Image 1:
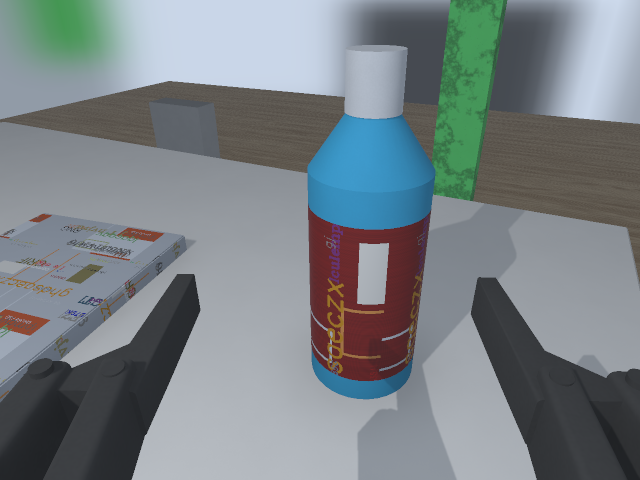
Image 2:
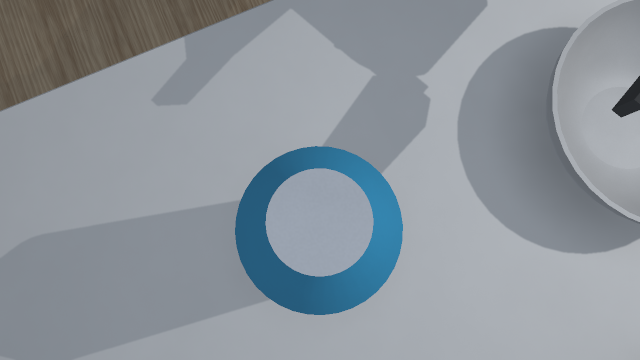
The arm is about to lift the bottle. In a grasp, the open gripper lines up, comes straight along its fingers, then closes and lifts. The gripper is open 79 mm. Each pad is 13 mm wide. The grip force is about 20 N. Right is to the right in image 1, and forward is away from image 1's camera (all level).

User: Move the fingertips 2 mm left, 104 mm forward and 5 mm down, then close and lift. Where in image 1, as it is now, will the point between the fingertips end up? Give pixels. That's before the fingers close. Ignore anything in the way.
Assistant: (325, 178)

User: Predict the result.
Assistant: A finger hits the bottle on the way in.

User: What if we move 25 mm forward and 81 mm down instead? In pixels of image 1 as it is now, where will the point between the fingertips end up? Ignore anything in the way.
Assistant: (331, 417)

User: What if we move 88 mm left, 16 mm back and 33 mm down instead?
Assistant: (33, 420)

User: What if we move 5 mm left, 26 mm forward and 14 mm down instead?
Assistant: (316, 284)

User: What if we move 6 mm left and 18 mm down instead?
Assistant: (312, 342)

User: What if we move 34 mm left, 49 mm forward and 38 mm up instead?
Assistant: (232, 118)

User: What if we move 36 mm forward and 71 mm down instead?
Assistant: (330, 379)

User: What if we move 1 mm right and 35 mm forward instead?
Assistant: (333, 235)
